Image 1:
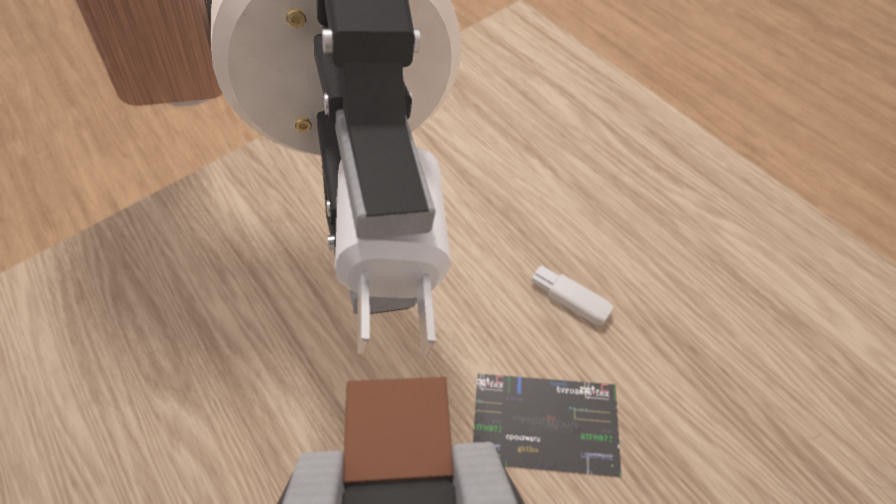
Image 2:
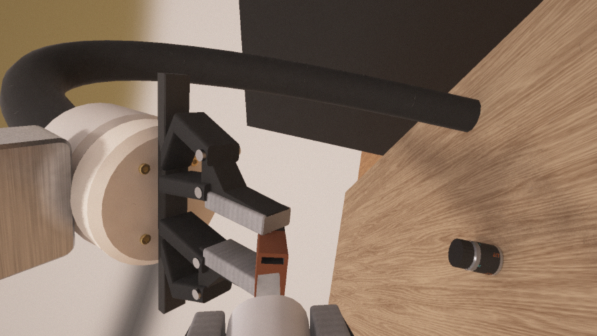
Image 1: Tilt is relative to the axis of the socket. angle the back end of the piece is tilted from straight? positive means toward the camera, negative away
+2°
